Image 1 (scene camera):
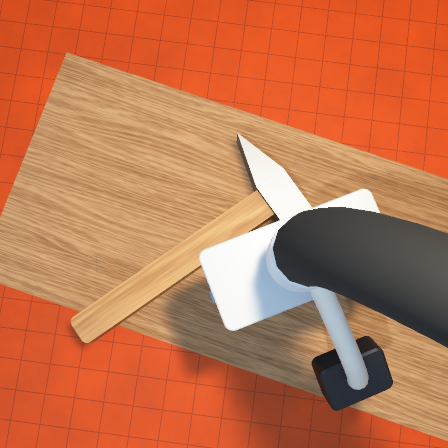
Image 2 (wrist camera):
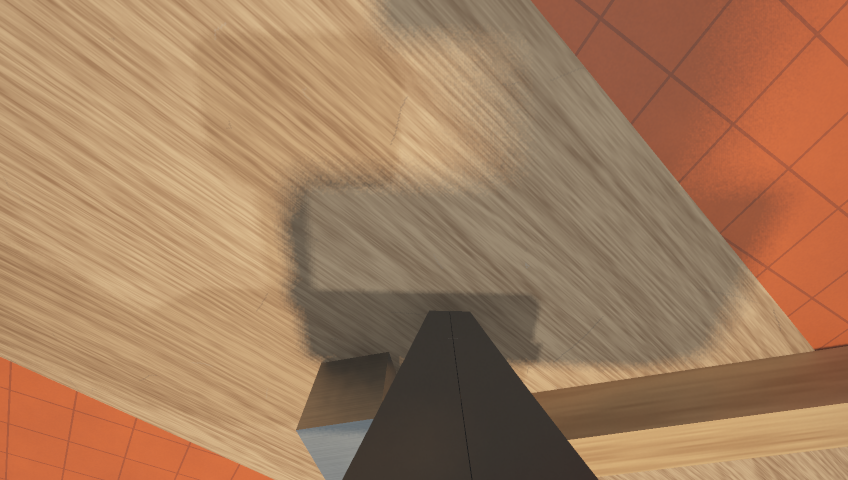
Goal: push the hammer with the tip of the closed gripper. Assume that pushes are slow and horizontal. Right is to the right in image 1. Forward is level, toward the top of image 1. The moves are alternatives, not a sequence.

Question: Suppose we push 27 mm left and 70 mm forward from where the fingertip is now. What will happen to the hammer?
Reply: It slides, and turns clockwise by about 25° (seen from above).

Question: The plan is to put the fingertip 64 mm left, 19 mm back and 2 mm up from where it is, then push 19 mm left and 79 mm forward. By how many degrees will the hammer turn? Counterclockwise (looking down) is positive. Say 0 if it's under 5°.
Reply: -42

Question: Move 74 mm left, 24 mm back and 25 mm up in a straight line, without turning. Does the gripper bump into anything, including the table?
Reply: No

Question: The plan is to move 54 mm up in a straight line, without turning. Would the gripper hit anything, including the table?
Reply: No

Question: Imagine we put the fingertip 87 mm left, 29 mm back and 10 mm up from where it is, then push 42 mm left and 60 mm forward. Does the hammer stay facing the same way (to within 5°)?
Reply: No

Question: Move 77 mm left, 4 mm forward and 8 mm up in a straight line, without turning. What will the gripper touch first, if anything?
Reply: The hammer

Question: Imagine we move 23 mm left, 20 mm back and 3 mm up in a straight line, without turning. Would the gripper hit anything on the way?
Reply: No

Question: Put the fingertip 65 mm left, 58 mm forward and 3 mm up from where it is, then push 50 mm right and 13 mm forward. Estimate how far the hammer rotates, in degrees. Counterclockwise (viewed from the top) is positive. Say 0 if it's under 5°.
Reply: 0

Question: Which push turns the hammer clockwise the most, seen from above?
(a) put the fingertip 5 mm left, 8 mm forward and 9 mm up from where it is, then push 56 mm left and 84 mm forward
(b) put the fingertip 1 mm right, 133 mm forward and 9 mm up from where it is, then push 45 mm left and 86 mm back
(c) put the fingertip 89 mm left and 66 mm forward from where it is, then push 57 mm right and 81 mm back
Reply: (a)
